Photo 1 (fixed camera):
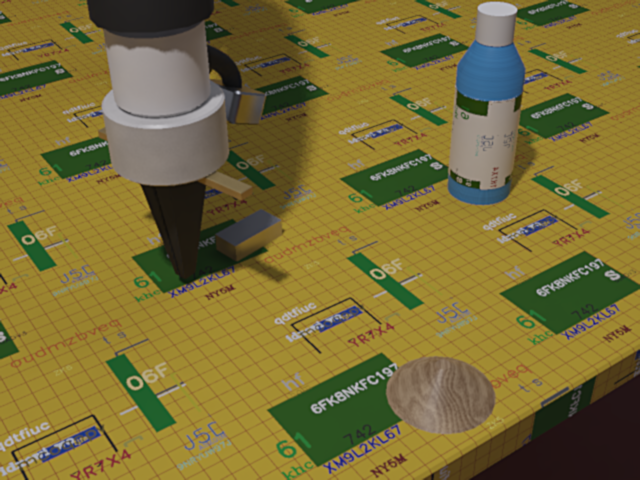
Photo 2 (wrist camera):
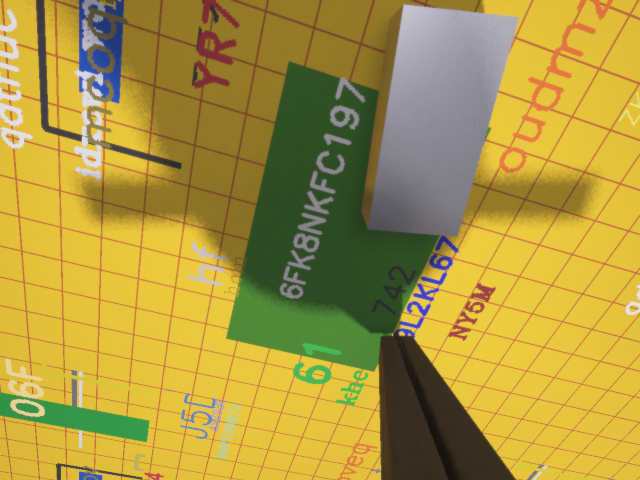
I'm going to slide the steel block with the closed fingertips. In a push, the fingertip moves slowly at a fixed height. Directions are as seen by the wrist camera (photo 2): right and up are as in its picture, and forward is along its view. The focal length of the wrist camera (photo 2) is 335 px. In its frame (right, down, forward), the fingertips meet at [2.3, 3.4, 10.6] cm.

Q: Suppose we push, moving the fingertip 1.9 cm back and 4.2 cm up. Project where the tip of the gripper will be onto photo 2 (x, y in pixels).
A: [411, 205]

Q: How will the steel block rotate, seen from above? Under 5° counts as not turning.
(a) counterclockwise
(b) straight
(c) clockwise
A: b

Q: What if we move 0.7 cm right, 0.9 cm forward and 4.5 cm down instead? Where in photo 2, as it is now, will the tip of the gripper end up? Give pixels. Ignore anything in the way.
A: [408, 468]
